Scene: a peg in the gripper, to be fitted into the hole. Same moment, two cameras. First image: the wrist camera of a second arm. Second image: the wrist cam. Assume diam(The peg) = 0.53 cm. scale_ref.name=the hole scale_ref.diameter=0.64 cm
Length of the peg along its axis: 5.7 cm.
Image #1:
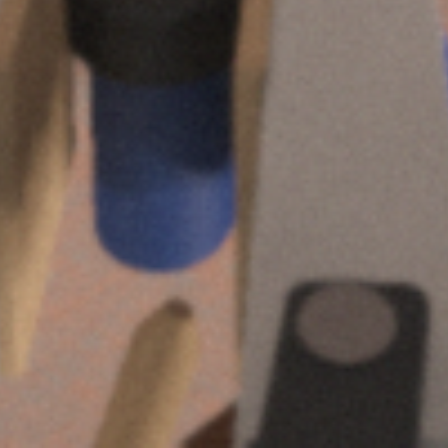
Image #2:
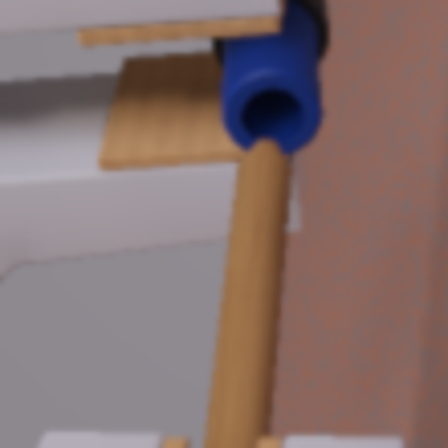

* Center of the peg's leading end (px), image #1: [179, 309]
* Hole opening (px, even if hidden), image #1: [164, 220]
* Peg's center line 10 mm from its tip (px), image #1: [140, 416]
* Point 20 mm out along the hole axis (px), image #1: [167, 423]
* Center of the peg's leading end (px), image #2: [267, 147]
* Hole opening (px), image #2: [272, 116]
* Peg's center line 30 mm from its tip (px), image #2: [239, 417]
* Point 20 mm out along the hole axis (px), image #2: [275, 225]
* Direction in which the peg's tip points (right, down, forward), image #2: [0.01, -0.66, 0.75]
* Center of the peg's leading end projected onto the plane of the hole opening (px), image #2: [266, 107]
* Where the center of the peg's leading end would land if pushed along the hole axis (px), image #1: [178, 226]

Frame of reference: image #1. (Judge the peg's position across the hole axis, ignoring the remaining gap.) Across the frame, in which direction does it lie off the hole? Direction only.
right

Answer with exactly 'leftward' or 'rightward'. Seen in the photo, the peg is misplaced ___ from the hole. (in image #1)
rightward

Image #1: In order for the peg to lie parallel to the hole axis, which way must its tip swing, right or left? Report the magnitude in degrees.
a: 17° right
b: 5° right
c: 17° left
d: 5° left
c

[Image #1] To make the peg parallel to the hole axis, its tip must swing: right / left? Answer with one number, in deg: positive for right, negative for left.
-17

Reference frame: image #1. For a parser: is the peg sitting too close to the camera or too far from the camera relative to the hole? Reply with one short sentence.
It is too close to the camera.

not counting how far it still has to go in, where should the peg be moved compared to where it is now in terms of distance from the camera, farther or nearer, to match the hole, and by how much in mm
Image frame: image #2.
farther, 1.0 mm
